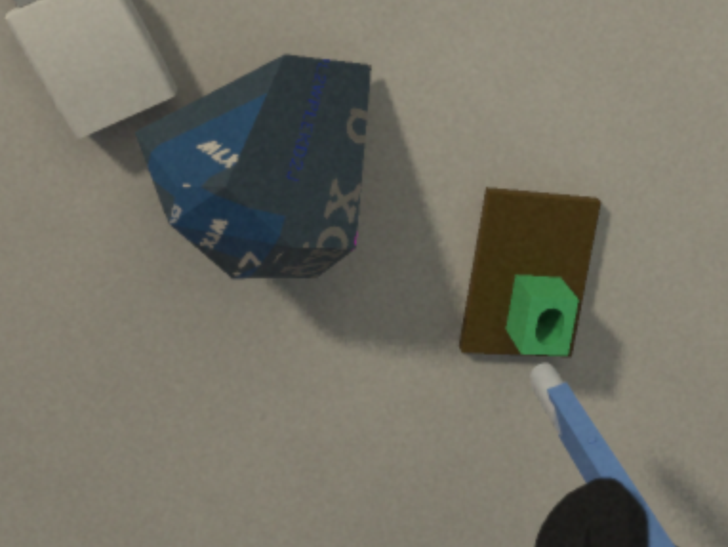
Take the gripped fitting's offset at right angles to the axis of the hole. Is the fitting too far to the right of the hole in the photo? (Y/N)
N

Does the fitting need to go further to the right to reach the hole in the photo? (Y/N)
Y

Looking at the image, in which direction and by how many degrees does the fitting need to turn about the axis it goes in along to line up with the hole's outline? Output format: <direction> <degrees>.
clockwise 23

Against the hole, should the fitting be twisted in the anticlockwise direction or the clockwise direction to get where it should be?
clockwise

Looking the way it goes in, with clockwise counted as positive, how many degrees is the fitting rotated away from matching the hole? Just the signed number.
-23
